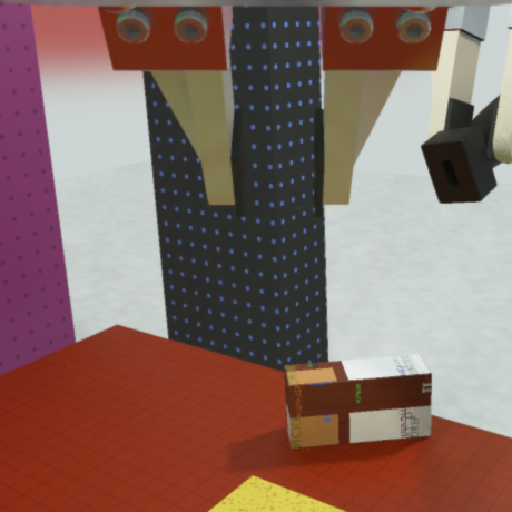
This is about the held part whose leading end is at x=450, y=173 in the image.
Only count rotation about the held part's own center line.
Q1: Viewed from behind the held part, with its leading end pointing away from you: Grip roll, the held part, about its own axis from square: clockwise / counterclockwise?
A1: Clockwise
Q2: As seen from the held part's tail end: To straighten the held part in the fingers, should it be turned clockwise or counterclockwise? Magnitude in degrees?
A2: Counterclockwise, 11°
